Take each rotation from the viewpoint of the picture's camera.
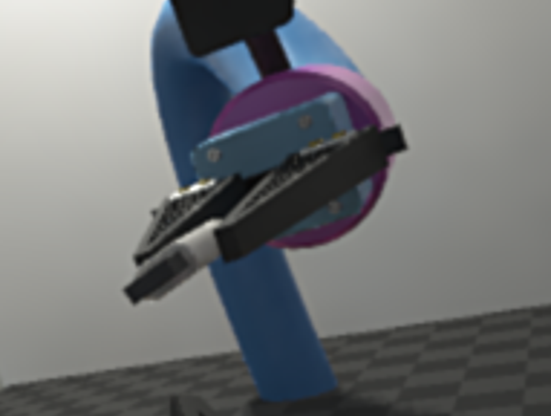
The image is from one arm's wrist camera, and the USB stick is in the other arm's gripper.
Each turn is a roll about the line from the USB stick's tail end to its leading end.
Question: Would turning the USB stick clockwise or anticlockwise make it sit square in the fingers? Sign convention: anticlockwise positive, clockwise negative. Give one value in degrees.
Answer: -18
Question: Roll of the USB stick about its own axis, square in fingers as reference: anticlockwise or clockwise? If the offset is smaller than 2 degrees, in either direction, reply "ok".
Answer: Anticlockwise
